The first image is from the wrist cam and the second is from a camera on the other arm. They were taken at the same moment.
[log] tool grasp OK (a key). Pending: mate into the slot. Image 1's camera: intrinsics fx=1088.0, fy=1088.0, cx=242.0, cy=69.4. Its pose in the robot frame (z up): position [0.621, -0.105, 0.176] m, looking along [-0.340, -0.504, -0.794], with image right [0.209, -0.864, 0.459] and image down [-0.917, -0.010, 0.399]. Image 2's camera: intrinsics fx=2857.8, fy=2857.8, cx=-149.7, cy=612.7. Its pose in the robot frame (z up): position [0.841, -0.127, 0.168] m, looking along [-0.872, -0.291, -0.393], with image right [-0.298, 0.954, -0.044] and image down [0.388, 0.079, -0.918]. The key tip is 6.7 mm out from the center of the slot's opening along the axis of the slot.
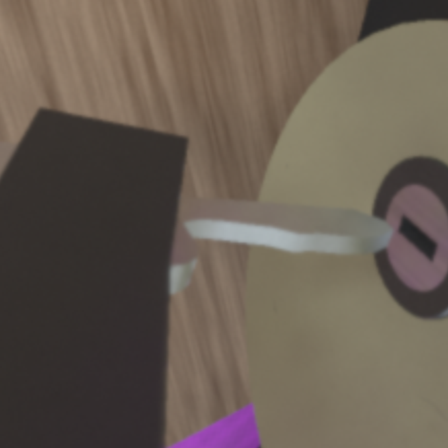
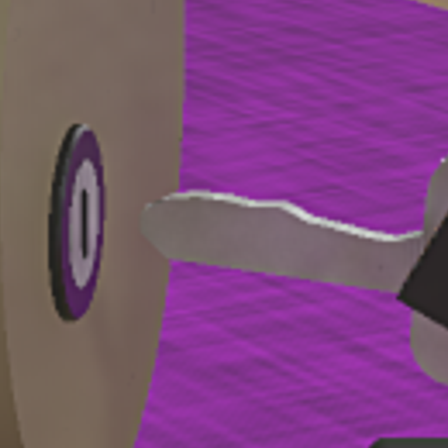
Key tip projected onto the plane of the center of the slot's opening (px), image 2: (79, 215)
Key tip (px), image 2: (143, 217)
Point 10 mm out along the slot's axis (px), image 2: (179, 227)
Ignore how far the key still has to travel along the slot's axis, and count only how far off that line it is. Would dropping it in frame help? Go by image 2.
Yes
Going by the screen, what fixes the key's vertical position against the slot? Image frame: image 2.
Bring it lower
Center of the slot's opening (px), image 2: (83, 223)
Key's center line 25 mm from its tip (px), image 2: (384, 253)
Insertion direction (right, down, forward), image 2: [-0.95, -0.08, 0.29]
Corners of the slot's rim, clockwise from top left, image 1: (403, 213), (438, 244), (432, 262), (397, 231)
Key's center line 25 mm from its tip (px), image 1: (199, 221)
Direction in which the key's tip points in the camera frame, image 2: [-0.92, -0.19, 0.33]
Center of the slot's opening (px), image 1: (417, 237)
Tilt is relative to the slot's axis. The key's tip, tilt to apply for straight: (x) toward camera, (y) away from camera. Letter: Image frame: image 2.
x
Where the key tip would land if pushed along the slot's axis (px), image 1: (429, 229)
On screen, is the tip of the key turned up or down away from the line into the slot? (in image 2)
up
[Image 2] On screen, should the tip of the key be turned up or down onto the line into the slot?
down
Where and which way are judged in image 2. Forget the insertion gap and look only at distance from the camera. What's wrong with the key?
Too close to the camera.
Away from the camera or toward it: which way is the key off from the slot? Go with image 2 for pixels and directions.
toward
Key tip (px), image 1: (385, 233)
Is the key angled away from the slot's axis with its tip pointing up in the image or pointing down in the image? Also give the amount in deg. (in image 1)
Down, 7 degrees
